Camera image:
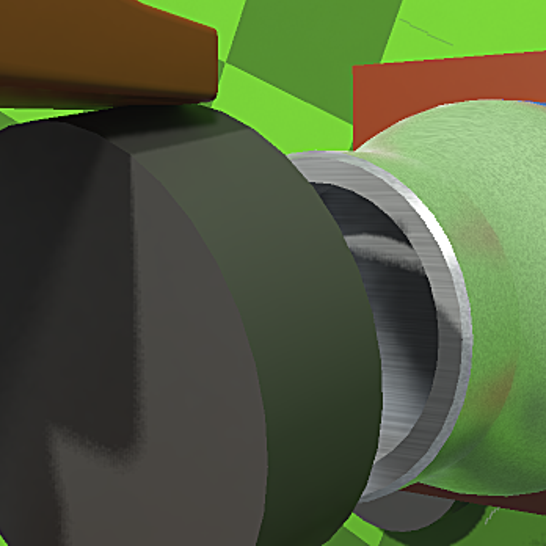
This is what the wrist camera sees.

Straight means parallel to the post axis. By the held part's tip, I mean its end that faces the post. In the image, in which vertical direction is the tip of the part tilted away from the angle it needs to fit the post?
Up
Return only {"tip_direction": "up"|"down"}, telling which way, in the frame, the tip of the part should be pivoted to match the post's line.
{"tip_direction": "down"}
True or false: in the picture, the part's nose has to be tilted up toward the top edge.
False
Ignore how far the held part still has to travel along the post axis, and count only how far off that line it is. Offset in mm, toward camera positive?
1.8 mm
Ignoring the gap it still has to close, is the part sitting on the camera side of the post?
Yes
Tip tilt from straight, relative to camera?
7° toward the camera.
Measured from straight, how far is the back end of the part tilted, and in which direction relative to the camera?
7°, away from the camera
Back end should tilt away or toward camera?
toward
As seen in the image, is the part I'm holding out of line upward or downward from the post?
upward
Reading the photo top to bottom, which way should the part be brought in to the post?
Toward the bottom
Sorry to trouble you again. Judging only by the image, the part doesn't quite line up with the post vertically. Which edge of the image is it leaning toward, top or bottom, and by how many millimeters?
Top, 1.1 mm
